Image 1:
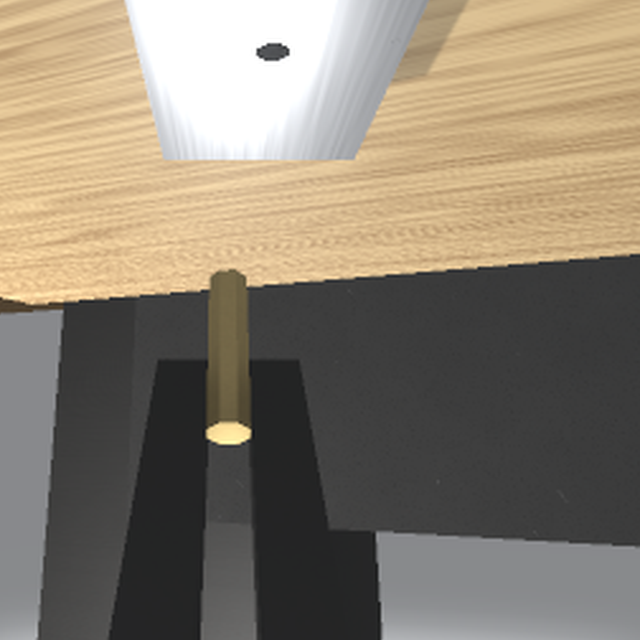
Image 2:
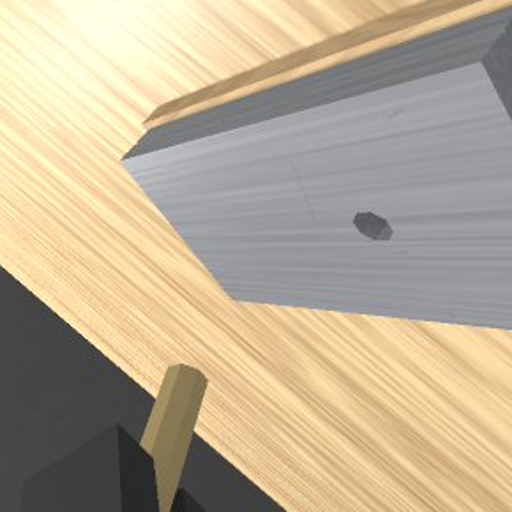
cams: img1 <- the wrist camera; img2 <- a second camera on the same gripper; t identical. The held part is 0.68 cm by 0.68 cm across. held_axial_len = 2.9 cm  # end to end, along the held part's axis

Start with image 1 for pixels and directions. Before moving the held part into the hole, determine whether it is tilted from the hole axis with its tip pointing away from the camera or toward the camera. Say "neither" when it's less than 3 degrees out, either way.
away
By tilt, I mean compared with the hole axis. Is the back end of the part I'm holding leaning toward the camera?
Yes.
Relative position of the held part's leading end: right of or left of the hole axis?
left
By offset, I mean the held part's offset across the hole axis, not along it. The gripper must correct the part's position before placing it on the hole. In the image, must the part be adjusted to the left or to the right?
To the right
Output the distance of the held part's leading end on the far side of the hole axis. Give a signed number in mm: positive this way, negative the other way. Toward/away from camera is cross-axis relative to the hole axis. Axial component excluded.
4.8
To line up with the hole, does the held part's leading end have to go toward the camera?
yes
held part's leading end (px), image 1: [227, 281]
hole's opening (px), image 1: [272, 52]
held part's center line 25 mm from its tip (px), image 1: [228, 407]
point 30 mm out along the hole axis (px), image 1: [276, 196]
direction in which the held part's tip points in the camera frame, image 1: [0.00, -0.69, 0.73]
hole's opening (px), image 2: [372, 226]
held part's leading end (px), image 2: [186, 378]
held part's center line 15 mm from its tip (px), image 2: [160, 457]
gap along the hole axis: 44.8 mm
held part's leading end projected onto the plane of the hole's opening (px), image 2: [326, 193]
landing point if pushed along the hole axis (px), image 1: [228, 64]
